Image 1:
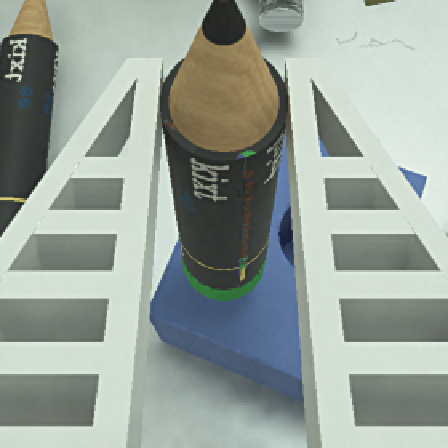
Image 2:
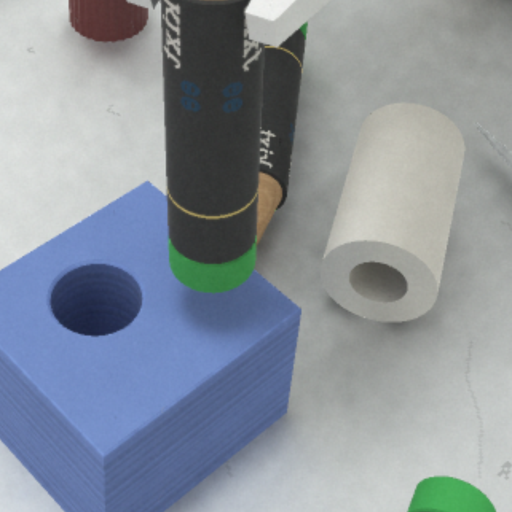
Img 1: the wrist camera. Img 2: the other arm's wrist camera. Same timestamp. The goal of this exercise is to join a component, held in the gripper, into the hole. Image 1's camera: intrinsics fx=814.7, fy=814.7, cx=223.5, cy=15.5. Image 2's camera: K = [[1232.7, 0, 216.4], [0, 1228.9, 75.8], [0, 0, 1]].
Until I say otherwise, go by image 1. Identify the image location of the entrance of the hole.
(320, 234)
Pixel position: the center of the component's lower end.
(224, 259)
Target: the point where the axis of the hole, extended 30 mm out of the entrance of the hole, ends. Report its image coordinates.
(331, 192)
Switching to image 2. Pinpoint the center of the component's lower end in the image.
(212, 261)
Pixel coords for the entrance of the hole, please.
(96, 296)
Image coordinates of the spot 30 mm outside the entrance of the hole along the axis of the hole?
(93, 198)
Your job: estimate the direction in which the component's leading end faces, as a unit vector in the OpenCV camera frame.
[-0.01, 0.74, 0.67]
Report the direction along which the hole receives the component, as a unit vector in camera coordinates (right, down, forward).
[-0.05, 0.76, 0.65]
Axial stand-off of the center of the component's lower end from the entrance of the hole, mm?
13.8 mm
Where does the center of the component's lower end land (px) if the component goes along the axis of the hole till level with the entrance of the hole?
(209, 304)
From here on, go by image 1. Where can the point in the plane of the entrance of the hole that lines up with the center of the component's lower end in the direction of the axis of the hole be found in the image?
(225, 274)
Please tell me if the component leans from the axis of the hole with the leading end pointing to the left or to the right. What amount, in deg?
1° left
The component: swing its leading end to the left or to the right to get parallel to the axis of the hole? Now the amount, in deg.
1° right
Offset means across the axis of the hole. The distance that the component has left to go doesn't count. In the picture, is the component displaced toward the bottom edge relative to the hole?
Yes
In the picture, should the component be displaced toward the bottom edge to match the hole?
No
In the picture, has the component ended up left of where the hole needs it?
Yes
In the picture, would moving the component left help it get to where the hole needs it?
No
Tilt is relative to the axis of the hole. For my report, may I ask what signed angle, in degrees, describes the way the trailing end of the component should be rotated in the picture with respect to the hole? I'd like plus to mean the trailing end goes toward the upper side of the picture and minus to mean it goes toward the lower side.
-2°
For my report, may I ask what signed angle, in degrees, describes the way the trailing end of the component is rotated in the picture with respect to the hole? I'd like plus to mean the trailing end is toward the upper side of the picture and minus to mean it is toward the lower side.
+2°
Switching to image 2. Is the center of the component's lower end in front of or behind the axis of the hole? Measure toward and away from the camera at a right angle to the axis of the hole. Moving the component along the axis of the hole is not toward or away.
in front
